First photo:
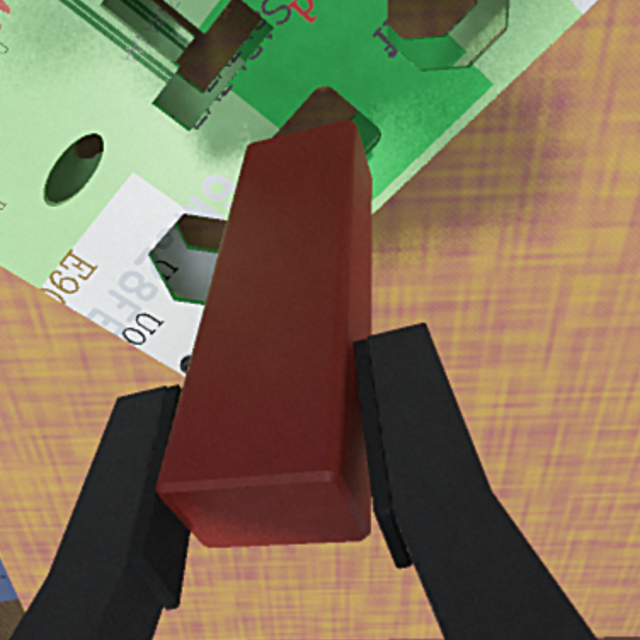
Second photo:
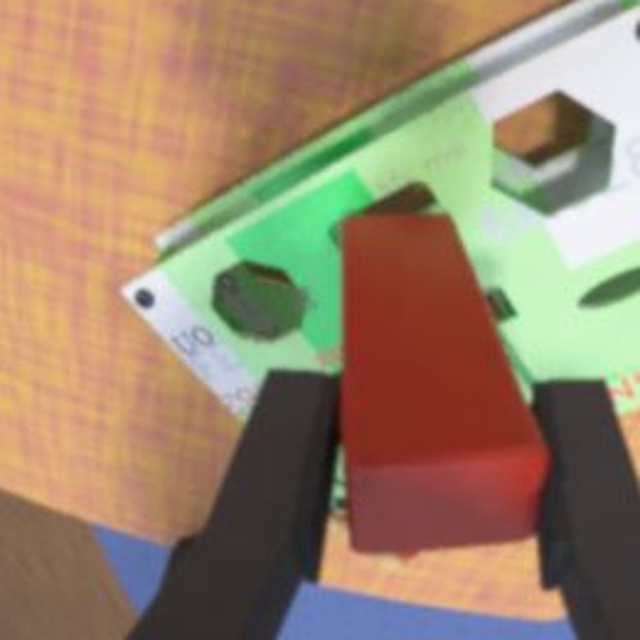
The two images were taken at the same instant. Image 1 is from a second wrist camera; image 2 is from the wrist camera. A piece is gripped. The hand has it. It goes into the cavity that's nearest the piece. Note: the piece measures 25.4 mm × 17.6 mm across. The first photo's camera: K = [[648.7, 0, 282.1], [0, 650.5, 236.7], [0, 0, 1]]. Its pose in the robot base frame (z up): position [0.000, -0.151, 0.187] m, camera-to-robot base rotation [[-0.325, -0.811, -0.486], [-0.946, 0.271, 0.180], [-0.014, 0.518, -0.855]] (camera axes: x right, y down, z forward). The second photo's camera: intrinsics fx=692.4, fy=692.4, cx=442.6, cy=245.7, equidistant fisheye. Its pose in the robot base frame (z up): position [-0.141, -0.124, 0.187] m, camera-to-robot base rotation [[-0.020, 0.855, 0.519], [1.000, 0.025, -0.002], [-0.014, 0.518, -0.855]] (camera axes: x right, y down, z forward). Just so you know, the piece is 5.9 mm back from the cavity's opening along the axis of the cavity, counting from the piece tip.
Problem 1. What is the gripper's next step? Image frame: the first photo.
Swing the piece's back end 6.1° right and 9.6° to the near side, pivoting on its tip. Twist it 31.4° counterclockwise, as seen from its back end. Shift the piece 1 mm right. Then guide it straight in.
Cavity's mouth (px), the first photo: [315, 150]
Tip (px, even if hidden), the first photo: [309, 162]
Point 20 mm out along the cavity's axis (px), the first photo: [318, 190]
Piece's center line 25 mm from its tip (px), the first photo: [300, 234]
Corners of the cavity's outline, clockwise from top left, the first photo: [323, 80], [386, 134], [307, 213], [245, 166]
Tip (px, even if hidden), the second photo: [397, 249]
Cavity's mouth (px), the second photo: [393, 235]
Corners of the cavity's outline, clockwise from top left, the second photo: [322, 228], [422, 176], [464, 241], [367, 288]
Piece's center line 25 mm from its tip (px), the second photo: [407, 300]
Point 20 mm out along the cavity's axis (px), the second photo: [386, 283]
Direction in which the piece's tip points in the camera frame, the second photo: [-0.13, -0.40, 0.91]
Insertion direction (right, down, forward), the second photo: [0.01, -0.52, 0.86]
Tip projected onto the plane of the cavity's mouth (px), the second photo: [399, 236]
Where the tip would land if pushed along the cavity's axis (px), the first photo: [309, 151]
